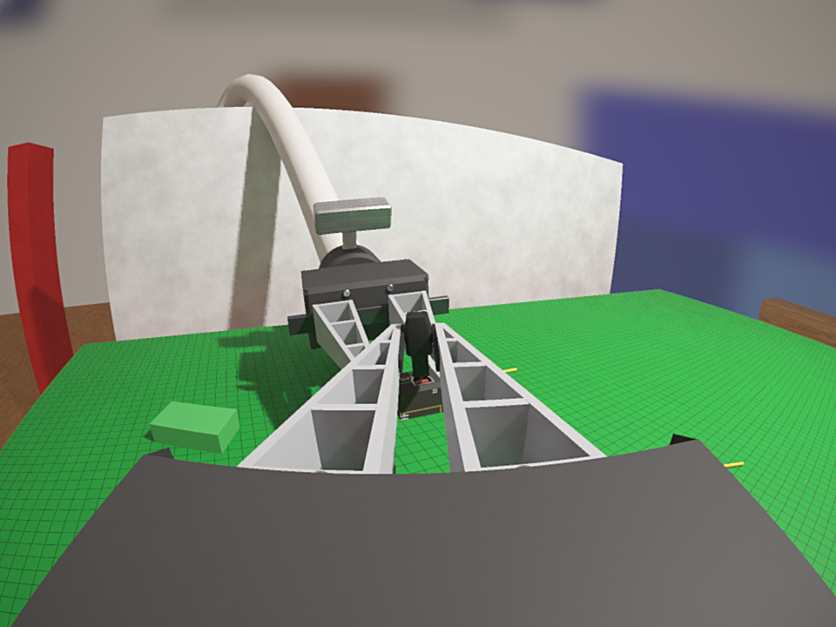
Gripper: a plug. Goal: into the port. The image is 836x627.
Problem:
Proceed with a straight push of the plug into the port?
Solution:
Not yet. Twist the plug 17° counterclockwise, as seen from its back end. Then slide it straight in.
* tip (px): (421, 373)
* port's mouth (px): (421, 379)
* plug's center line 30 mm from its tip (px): (416, 315)
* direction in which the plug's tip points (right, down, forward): [0.07, 0.95, 0.31]
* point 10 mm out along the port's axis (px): (420, 361)
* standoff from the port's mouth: 3.3 mm
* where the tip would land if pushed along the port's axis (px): (421, 379)
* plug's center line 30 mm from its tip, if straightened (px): (418, 314)
